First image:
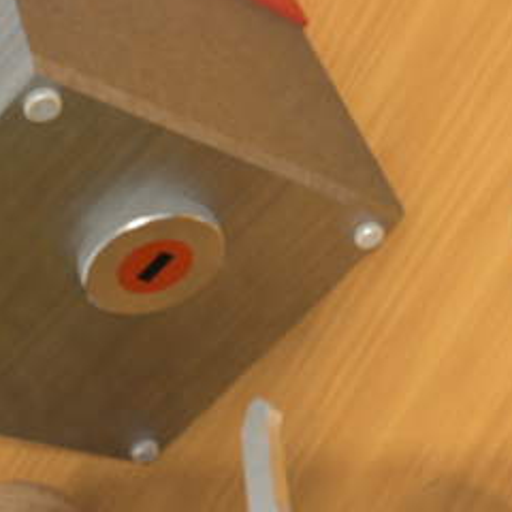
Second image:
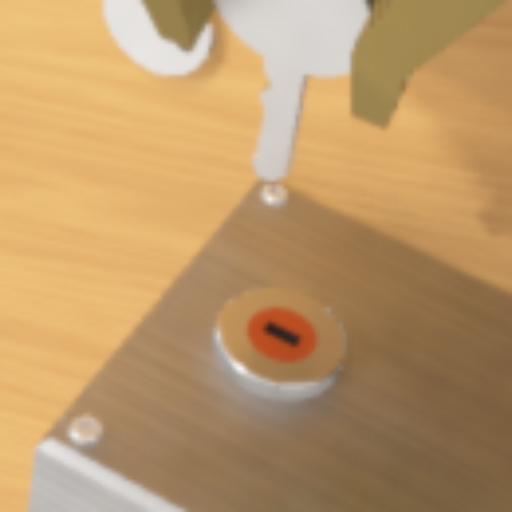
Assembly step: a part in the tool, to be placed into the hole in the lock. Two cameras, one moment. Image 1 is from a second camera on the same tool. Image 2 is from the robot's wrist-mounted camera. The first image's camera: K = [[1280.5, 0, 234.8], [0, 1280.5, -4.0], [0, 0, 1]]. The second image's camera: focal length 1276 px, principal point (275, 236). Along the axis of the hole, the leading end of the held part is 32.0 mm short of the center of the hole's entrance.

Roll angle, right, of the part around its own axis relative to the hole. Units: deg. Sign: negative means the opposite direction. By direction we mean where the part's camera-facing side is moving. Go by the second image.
+3

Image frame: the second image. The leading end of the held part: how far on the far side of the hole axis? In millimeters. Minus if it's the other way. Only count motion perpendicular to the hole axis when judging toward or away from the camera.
+2

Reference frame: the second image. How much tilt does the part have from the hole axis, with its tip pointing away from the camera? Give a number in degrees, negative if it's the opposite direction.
+17

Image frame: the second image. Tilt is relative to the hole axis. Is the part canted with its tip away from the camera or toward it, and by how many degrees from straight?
Tip away from the camera, 17°

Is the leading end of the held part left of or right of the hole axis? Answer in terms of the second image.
Left

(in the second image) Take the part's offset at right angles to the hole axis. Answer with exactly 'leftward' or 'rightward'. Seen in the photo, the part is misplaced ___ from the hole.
leftward

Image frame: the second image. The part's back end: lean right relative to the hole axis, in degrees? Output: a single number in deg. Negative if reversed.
-2

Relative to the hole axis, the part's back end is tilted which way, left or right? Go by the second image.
Left

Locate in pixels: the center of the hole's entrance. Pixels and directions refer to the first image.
(155, 266)

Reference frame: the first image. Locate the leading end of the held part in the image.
(260, 404)

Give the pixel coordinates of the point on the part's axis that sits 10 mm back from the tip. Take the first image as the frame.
(268, 466)

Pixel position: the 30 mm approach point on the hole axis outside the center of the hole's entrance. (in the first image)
(214, 434)

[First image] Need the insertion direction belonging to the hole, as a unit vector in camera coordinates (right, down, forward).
[-0.31, -0.61, 0.73]

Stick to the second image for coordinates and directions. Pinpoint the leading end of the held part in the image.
(268, 173)

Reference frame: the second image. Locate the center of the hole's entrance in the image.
(282, 334)

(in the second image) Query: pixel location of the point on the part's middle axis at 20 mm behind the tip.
(280, 96)

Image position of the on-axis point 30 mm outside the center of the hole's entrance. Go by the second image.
(320, 206)

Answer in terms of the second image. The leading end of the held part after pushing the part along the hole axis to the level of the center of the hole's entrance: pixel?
(232, 312)

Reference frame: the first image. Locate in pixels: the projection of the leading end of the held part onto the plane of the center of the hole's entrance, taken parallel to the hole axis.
(190, 226)

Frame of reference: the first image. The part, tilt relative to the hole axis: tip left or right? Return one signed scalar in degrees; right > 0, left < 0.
+11
